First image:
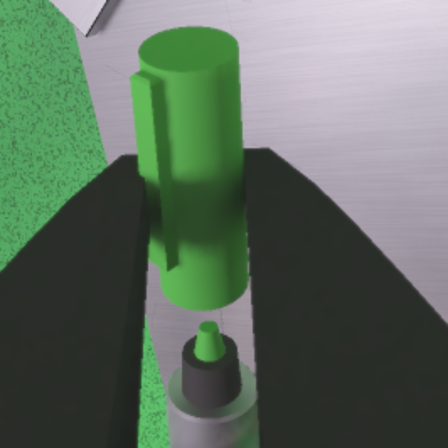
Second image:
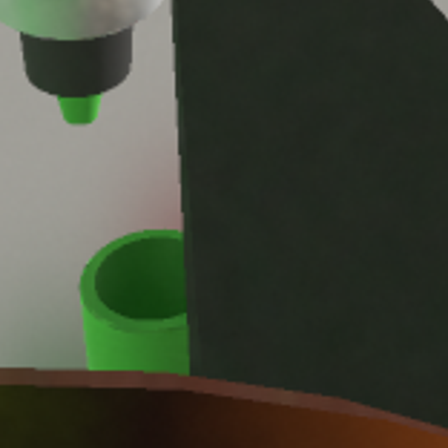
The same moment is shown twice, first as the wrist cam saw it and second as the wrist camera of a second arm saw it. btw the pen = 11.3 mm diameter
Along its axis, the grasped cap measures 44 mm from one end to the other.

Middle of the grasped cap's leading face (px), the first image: (205, 281)
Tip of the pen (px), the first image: (208, 326)
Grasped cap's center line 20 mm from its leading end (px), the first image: (198, 182)
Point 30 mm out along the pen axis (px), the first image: (200, 184)
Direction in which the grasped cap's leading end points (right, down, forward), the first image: [0.04, 0.89, 0.45]
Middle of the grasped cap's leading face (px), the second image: (154, 277)
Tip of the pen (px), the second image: (80, 114)
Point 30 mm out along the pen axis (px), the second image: (91, 362)
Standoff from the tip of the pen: 15.9 mm
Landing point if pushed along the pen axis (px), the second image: (150, 139)
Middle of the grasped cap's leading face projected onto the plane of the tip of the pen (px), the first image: (209, 356)
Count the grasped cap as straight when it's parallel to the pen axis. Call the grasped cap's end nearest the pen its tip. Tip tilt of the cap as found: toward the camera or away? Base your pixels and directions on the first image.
As found, the tip is tilted 3° away from the camera.
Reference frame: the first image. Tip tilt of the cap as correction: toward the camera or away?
As correction, the tip should be tilted 3° toward the camera.
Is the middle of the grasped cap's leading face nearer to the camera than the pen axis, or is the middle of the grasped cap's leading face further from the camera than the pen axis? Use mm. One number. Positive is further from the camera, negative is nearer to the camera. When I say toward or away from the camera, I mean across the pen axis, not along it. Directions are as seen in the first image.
-7.9
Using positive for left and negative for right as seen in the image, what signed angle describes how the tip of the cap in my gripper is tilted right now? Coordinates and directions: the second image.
3°
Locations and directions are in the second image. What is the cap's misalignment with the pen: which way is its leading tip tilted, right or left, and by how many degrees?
Left, 3 degrees
